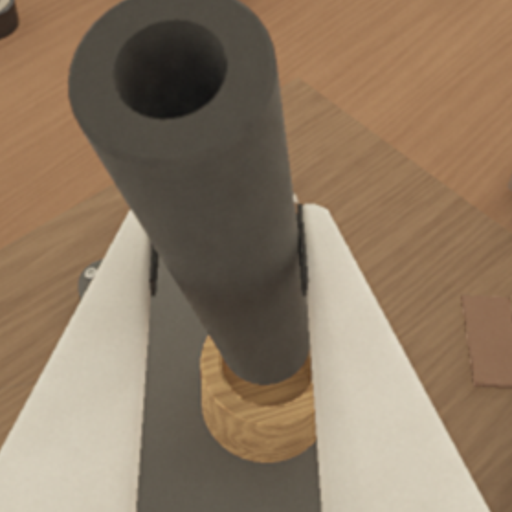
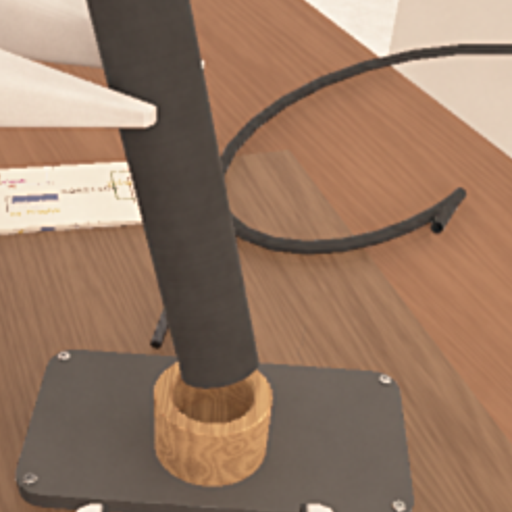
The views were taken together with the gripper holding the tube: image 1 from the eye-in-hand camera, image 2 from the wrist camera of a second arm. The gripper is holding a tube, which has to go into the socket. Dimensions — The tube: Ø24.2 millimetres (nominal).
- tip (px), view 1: (265, 338)
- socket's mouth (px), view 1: (268, 361)
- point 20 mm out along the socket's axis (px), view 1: (272, 321)
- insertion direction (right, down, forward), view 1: [-0.02, 0.67, 0.74]
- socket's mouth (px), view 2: (213, 392)
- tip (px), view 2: (220, 368)
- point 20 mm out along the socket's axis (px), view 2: (216, 342)
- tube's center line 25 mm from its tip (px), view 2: (203, 291)
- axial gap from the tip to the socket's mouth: 9.4 mm
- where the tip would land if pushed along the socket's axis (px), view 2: (218, 391)
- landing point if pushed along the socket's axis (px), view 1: (263, 357)
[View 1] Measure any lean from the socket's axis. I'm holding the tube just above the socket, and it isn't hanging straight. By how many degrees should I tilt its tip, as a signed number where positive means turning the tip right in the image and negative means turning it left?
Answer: -5°
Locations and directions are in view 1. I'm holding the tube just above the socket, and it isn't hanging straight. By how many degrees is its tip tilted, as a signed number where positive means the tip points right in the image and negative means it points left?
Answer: 5°
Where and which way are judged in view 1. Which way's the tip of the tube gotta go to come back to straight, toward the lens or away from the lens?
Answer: Toward
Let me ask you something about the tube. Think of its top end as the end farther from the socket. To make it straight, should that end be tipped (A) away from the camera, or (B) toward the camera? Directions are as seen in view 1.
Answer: A
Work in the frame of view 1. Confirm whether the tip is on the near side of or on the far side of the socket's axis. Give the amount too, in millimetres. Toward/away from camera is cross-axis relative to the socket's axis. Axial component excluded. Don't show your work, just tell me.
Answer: 1.1 mm to the far side
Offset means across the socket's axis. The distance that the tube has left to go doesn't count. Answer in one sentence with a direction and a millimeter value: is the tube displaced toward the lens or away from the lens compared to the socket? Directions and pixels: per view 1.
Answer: It is displaced 1.1 mm away from the lens.
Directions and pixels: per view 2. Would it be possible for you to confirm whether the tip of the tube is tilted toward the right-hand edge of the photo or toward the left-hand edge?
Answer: It is tilted toward the right-hand edge.
